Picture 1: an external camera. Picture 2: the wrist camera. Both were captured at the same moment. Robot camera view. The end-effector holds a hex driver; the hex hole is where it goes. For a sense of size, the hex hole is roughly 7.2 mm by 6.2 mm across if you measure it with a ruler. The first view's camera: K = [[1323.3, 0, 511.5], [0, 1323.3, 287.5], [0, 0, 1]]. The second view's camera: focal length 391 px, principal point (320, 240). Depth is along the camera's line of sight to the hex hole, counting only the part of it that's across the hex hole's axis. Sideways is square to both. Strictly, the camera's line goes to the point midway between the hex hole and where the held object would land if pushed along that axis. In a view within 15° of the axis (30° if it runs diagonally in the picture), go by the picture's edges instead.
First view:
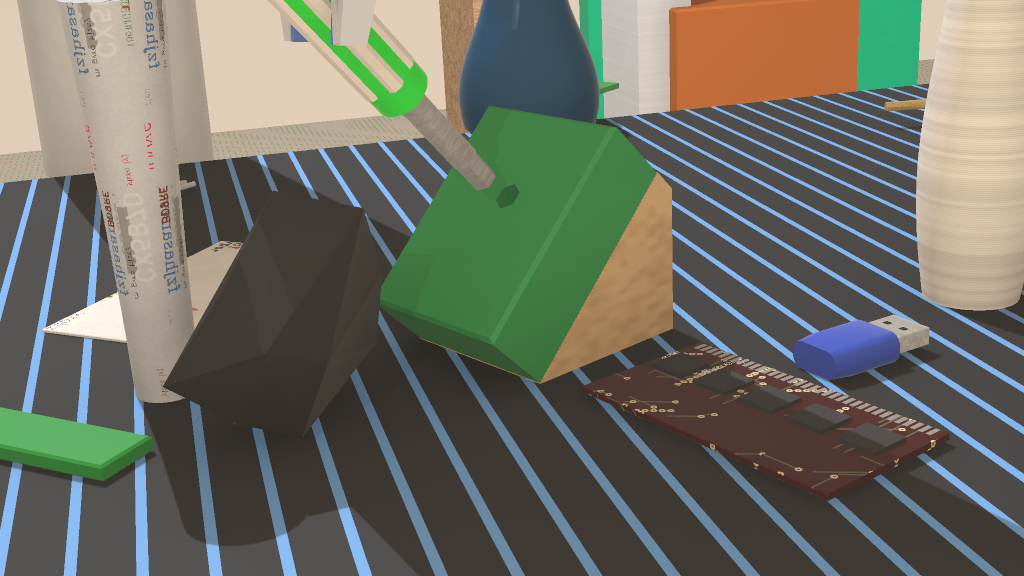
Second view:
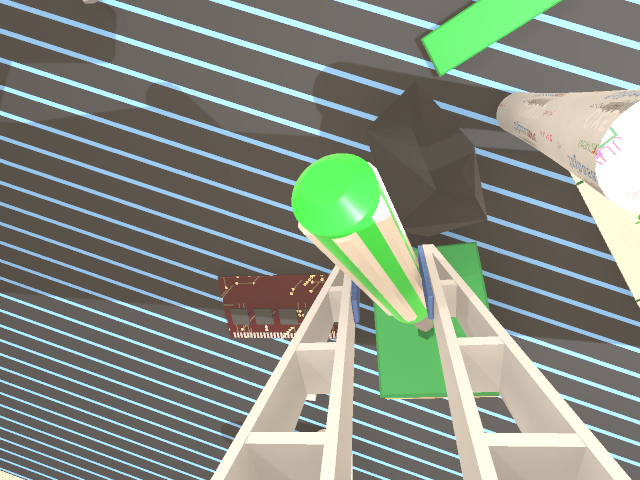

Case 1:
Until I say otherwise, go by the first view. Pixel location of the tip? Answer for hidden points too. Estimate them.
(484, 180)

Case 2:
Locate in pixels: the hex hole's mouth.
(507, 196)

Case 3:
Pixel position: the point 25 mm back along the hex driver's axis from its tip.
(431, 122)

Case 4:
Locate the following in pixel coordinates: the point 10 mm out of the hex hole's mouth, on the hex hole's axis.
(484, 174)

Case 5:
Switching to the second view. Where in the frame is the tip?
(425, 323)

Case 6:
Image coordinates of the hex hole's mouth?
(425, 330)

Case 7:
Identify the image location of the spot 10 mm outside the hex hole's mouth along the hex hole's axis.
(425, 326)

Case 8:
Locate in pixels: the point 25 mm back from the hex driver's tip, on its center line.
(415, 310)

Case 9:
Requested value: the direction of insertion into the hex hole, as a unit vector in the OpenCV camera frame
[0.26, 0.38, 0.89]

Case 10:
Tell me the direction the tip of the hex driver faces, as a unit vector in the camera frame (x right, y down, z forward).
[0.36, 0.37, 0.86]

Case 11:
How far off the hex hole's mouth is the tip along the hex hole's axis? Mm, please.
9.1 mm

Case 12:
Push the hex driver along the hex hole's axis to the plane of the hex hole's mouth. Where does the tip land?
(425, 328)

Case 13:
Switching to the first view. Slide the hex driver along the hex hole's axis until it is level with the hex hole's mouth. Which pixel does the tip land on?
(505, 200)

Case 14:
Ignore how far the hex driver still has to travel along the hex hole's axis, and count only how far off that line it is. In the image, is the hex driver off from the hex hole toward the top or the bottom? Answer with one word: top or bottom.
bottom

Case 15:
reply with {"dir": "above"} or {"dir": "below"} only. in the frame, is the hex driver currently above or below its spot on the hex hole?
{"dir": "below"}

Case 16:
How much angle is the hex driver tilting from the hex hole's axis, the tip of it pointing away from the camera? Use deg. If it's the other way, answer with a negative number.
6

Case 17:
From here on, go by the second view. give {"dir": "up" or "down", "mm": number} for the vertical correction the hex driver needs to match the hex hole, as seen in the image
{"dir": "down", "mm": 1.1}
